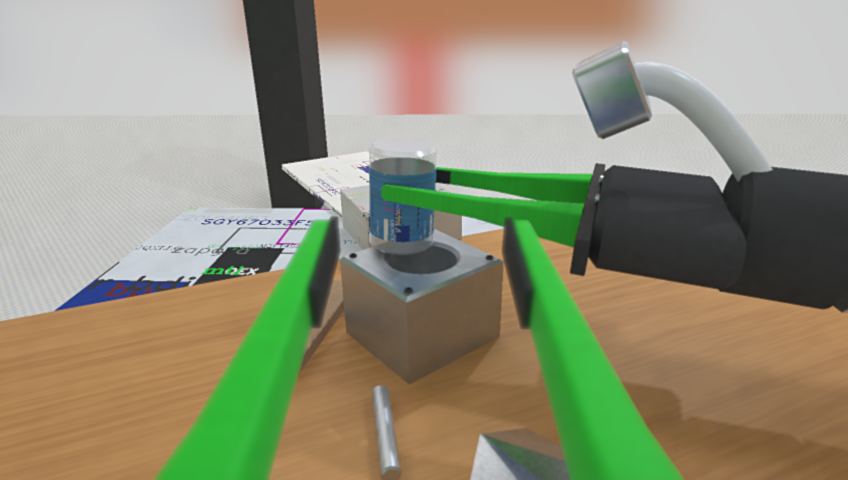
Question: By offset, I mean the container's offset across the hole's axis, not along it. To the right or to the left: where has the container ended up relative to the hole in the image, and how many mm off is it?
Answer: To the left, 11.8 mm
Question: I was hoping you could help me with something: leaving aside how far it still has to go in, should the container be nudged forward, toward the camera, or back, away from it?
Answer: forward
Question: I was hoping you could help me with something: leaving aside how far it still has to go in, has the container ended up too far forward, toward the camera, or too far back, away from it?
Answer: back
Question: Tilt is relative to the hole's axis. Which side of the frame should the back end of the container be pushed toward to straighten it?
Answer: Left
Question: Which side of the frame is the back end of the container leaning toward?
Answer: Right
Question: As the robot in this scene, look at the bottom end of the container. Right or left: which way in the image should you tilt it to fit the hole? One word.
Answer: right
